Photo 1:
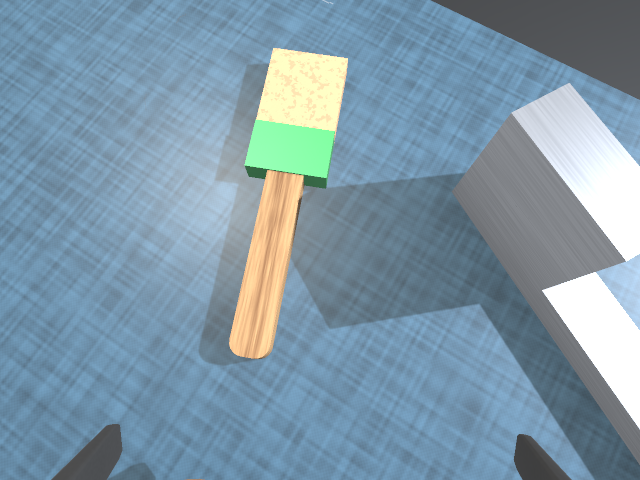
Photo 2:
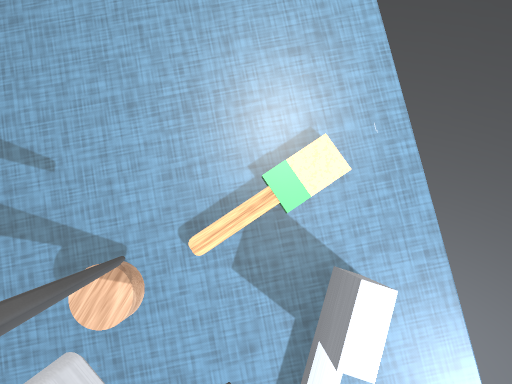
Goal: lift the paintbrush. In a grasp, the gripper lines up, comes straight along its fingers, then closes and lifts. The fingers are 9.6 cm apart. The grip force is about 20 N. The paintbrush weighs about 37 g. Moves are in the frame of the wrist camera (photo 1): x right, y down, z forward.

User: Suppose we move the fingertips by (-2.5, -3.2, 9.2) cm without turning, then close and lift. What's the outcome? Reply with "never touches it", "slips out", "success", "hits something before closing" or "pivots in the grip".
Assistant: success

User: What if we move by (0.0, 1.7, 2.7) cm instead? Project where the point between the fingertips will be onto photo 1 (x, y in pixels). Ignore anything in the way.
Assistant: (318, 456)

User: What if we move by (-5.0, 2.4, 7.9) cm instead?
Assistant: (202, 410)

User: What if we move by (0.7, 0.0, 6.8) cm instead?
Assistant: (336, 362)

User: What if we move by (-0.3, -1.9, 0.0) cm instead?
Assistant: (304, 365)

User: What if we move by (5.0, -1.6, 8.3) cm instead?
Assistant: (433, 315)
